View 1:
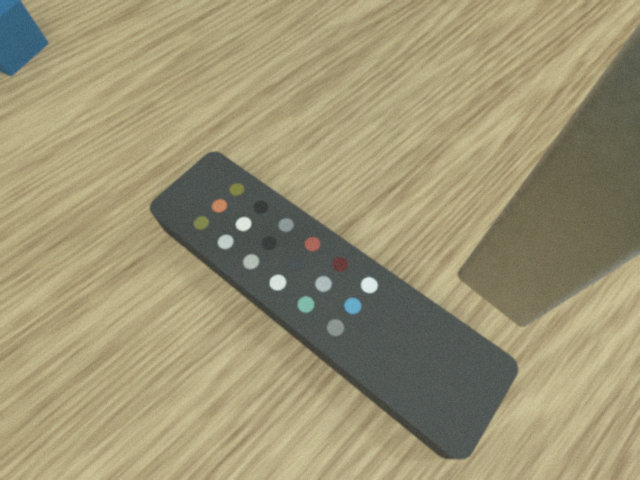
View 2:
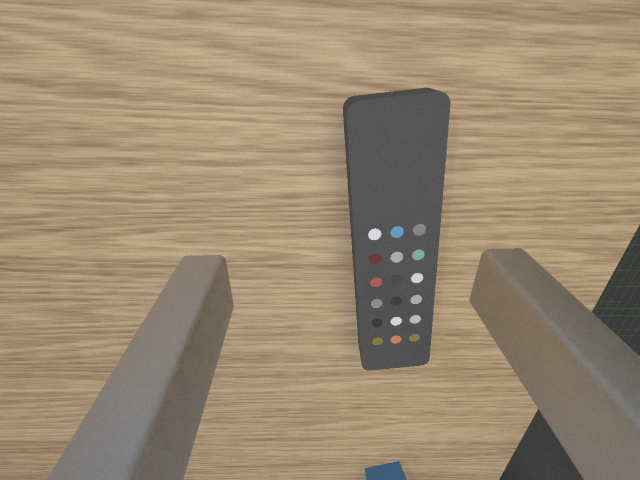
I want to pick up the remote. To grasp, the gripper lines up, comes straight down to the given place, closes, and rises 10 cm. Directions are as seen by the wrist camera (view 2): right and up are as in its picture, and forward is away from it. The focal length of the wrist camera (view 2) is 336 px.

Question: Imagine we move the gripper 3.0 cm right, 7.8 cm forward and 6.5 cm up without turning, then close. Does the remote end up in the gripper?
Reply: Yes.

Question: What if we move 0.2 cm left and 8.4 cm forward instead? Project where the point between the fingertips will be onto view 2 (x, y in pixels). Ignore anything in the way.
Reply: (333, 260)

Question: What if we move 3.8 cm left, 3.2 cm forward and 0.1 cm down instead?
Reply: (233, 271)
